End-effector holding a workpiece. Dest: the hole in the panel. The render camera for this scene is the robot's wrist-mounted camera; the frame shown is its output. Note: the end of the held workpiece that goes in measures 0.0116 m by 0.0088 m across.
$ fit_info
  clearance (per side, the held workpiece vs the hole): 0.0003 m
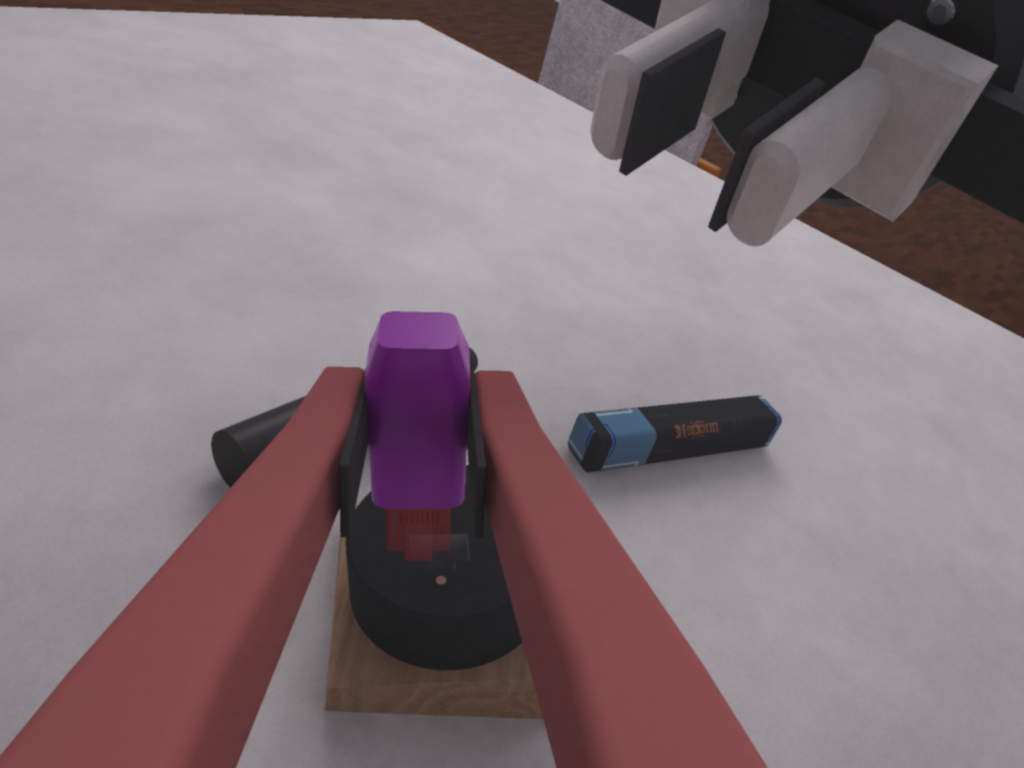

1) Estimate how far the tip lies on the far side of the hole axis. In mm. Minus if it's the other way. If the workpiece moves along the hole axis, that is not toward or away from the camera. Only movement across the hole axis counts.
-7.2
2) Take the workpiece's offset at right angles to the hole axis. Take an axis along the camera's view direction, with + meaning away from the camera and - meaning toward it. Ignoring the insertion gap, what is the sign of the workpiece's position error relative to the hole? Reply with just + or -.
-
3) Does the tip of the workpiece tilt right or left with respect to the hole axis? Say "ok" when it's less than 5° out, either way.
ok
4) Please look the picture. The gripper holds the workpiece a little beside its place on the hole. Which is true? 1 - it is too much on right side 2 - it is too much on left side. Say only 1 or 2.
2
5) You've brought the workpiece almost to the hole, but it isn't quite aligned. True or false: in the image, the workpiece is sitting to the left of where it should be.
True
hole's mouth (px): (439,547)
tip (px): (419,538)
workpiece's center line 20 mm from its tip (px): (419,462)
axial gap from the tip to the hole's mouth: 11.0 mm
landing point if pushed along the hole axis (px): (419,575)
